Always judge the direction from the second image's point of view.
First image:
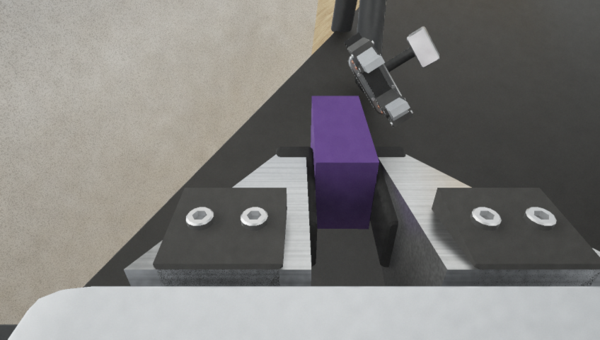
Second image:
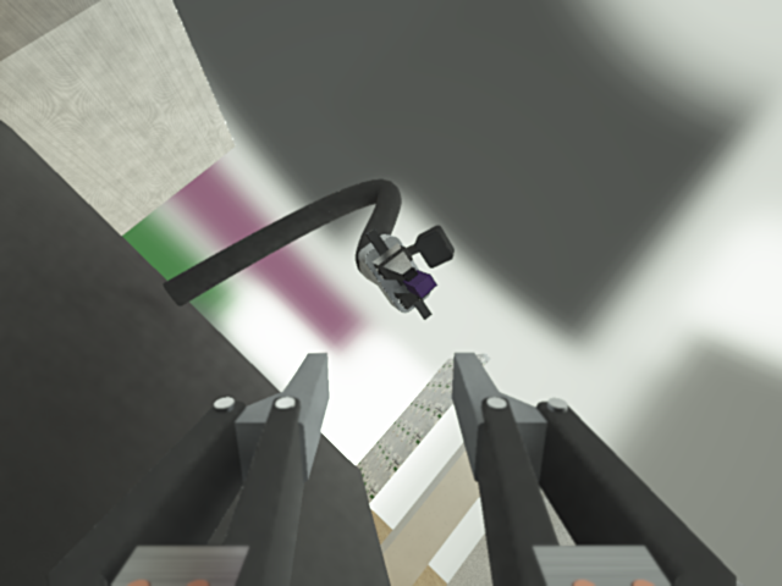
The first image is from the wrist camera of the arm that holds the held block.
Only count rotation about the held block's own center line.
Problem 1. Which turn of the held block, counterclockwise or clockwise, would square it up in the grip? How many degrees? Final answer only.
0°
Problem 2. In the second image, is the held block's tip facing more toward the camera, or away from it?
Toward
